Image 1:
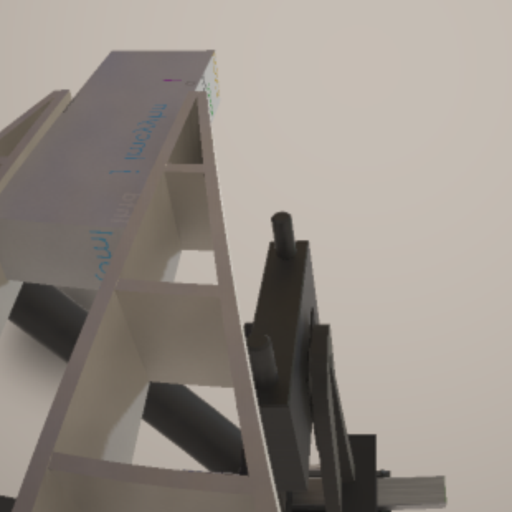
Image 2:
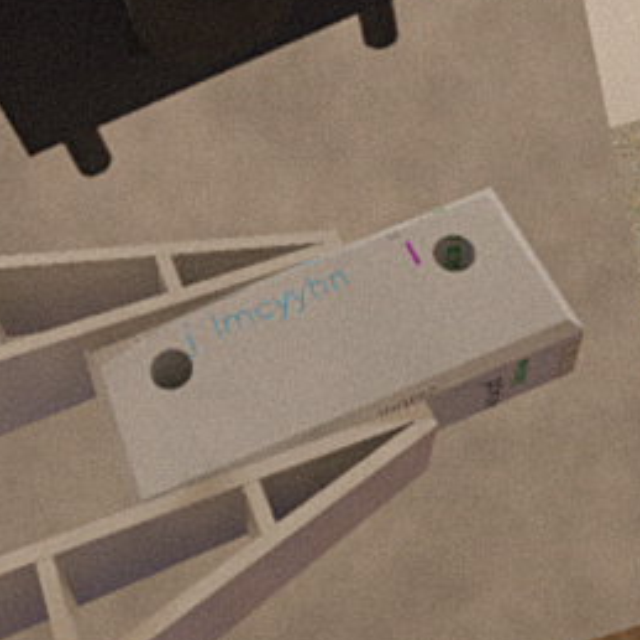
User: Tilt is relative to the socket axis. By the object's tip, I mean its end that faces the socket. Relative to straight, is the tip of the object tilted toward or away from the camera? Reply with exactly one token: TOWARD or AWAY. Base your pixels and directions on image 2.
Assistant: TOWARD

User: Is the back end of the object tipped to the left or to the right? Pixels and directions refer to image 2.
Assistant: left

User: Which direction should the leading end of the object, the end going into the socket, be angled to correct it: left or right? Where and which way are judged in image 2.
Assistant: left

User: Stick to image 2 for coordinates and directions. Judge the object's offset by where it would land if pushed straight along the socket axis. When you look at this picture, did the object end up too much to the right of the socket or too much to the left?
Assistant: left

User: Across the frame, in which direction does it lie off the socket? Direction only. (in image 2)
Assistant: left

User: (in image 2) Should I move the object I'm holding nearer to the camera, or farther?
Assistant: I should move it nearer.

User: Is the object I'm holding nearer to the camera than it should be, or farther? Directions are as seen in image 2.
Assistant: It's farther than it should be.
